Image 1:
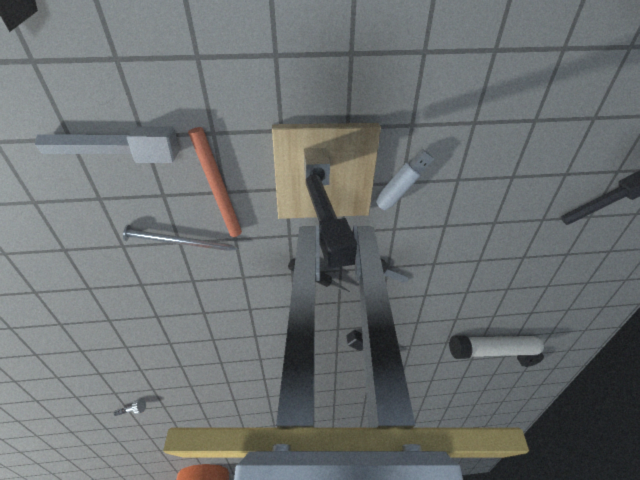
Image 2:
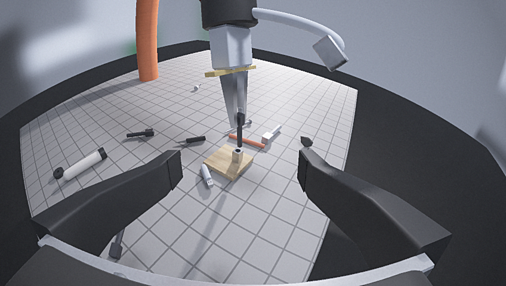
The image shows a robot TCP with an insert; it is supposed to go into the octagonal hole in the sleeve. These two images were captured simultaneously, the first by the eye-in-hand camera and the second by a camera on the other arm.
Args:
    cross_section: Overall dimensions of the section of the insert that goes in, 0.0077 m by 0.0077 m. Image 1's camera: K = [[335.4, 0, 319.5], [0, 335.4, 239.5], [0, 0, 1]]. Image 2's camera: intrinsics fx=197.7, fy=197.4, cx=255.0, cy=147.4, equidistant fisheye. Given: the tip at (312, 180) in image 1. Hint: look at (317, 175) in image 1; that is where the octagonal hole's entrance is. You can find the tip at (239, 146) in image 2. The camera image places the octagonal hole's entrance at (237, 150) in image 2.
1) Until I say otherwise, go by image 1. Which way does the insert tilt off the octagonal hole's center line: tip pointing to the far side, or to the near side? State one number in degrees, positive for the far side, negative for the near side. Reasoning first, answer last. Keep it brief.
Tip at (312, 180)
50 mm back along its center line: (336, 241)
If it were straight, that would be at (322, 240)
The difference has a component of 3.7 px to the far side
At about 1.86 px/mm, that's 3.7 / 1.86 = 2.0 mm
Its rear end leans asin(2.0 / 50) = 2° that way, so its tip points to the near side
Answer: -2

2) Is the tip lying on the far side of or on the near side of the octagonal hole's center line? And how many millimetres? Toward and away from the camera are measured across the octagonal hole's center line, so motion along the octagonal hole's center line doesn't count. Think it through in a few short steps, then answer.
Image 1: tip at (312, 180), octagonal hole at (317, 175)
Image 2: tip at (239, 146), octagonal hole at (237, 150)
Let g be the gap along the axis, d the offset away from image 1's camera, and s the offset to the right in image 1
s ≈ -3.3 mm
In image 1 it looks 2.4 mm out along the axis: 0.48 g + 0.88 d + 0.02 s = 2.4
In image 2 it looks 7.6 mm out along the axis: 0.77 g + 0.24 d - 0.59 s = 7.6
Solving: g = 7.8 mm, d = -1.4 mm
Answer: near side, 1.4 mm

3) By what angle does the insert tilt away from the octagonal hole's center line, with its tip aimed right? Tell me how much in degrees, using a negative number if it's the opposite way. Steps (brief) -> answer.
Tip at (312, 180)
50 mm back along its center line: (336, 241)
If it were straight, that would be at (322, 240)
The difference has a component of 13.3 px right
At about 2.42 px/mm, that's 13.3 / 2.42 = 5.5 mm
Its rear end leans asin(5.5 / 50) = 6° that way, so its tip points left
Answer: -6

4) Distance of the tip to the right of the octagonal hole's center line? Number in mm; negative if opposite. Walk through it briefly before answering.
Tip at (312, 180), octagonal hole at (317, 175)
Gap along the axis ≈ 7.7 mm
Pushed straight in, it lands at (311, 174)
Its miss has a component of 6.0 px left
Scale that way ≈ 1.83 px/mm
Offset = 6.0 / 1.83 = 3.3 mm
Answer: -3.3
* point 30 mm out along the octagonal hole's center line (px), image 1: (323, 204)
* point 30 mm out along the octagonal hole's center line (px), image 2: (239, 135)
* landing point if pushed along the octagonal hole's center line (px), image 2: (239, 149)
